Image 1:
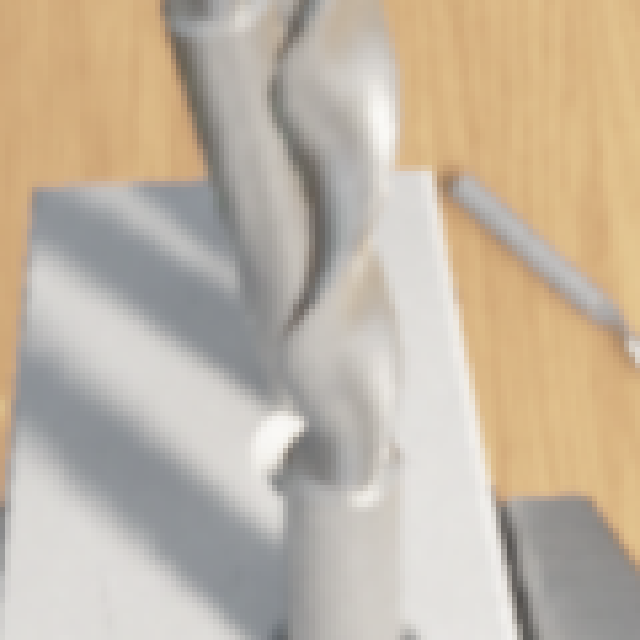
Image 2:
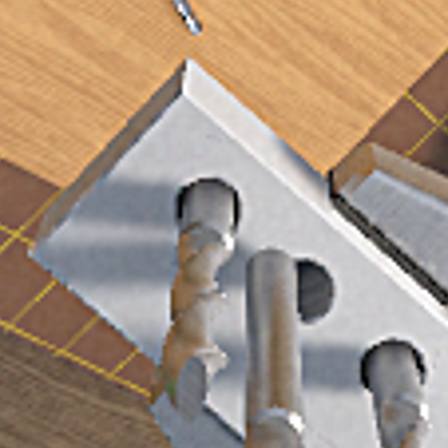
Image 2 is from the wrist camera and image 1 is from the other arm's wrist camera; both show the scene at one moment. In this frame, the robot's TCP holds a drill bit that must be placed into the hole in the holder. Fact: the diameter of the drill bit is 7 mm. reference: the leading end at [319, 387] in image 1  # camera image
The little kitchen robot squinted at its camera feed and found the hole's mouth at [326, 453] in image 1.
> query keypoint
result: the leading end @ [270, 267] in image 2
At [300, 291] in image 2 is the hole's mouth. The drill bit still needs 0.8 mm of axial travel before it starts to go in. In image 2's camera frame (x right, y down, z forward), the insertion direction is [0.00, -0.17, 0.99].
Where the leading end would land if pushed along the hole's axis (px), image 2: [270, 265]
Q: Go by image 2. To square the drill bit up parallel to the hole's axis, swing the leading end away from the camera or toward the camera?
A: Away
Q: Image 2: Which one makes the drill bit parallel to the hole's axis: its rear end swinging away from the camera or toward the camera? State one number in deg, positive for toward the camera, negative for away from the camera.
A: 13
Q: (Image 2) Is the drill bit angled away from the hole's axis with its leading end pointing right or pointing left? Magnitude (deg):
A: Right, 1°
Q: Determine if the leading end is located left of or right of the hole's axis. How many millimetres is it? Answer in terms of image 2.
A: Left, 4 mm
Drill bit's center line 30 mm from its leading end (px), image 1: [235, 73]
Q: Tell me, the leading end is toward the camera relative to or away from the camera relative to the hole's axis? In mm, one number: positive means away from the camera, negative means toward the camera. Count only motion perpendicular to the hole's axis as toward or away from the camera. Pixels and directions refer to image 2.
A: -4
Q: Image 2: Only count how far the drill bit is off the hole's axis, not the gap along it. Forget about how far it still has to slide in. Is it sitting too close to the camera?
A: Yes
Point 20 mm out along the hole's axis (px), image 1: [320, 212]
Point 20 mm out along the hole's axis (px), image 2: [305, 345]
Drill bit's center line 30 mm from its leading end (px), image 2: [273, 399]
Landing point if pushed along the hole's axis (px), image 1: [320, 395]
